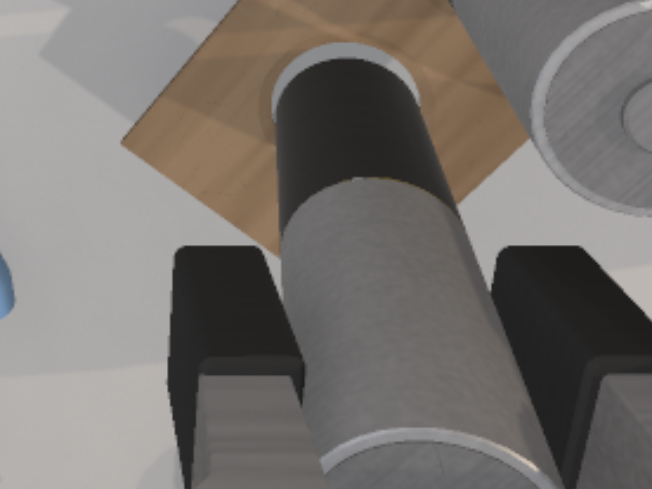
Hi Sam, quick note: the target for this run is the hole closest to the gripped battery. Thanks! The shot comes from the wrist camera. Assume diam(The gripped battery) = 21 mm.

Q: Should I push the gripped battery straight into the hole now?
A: Yes. It's lined up and straight, so slide it straight in.
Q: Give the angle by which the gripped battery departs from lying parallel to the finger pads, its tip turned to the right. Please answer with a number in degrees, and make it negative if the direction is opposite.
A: +12.8
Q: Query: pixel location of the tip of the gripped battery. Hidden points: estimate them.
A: (346, 120)
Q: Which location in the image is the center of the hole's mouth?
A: (345, 110)
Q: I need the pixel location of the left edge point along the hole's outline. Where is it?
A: (272, 120)
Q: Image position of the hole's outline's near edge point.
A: (332, 45)
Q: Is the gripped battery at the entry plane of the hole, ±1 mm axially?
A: no
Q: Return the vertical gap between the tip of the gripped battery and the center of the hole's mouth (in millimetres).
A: 3
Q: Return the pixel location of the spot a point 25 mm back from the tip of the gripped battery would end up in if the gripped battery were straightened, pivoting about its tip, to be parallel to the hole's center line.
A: (364, 213)
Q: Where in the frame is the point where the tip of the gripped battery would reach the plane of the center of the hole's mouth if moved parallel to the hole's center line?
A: (344, 111)
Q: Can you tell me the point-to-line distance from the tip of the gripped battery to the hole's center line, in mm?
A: 0
